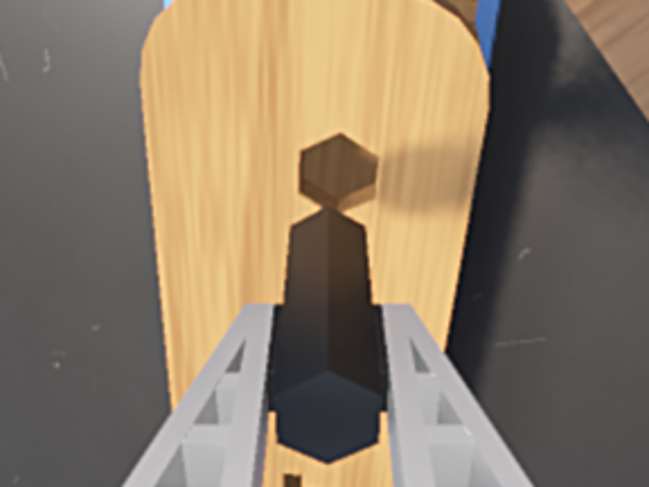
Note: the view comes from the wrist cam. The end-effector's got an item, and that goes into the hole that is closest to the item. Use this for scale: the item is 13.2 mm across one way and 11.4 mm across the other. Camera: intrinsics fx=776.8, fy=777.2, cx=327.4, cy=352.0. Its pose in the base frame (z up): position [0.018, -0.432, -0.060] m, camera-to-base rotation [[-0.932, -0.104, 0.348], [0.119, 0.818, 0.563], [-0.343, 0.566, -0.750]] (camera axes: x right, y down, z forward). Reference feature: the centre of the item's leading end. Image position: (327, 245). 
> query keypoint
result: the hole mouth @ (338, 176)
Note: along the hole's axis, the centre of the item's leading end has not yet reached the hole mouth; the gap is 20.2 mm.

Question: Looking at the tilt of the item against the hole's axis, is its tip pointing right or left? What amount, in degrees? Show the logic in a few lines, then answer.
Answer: Tip at (327, 245)
30 mm back along its center line: (327, 359)
If it were straight, that would be at (307, 370)
The difference has a component of 18.4 px right
At about 8.3 px/mm, that's 18.4 / 8.3 = 2.2 mm
Its rear end leans asin(2.2 / 30) = 4° that way, so its tip points left
=> Left, 4°

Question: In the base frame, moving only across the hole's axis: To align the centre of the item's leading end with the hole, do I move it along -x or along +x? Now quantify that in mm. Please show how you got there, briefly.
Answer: Move right ≈ -0.2 mm, along [-0.93, 0.26, -0.26]
Move to the far side ≈ -1.9 mm, along [0.27, 0.96, 0.02]
x: -0.2 × -0.93 + -1.9 × 0.27 = -0.3 mm
=> -x, 0.3 mm

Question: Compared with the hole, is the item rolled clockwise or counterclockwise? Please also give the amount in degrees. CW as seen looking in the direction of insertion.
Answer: Counterclockwise, 3°

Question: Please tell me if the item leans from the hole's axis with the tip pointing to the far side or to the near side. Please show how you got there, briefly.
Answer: If it were straight, the item would be seen about 30° from end-on
It's seen about 27° from end-on
Its rear end leans 30 - 27 = 3° to the near side, so its tip points to the far side
=> Far side

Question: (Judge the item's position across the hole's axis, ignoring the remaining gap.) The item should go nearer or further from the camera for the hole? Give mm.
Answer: Nearer, 1.9 mm.

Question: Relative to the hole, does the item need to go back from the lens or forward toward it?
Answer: Forward toward the lens, 1.9 mm.

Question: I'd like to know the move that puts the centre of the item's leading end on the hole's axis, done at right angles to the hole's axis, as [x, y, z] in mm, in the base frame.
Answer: [-0.4, -1.9, 0.0]

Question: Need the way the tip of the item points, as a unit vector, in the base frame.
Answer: [0.35, 0.00, -0.94]

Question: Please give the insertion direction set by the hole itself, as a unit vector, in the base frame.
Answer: [0.26, -0.05, -0.96]

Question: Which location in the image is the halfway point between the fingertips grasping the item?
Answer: (327, 323)

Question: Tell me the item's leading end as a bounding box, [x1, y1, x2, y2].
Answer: [289, 207, 366, 281]

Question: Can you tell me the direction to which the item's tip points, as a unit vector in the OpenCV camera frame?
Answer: [0.00, -0.57, 0.82]

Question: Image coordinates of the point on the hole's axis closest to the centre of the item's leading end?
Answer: (328, 234)

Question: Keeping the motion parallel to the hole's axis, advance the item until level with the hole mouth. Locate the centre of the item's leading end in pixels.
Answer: (337, 186)
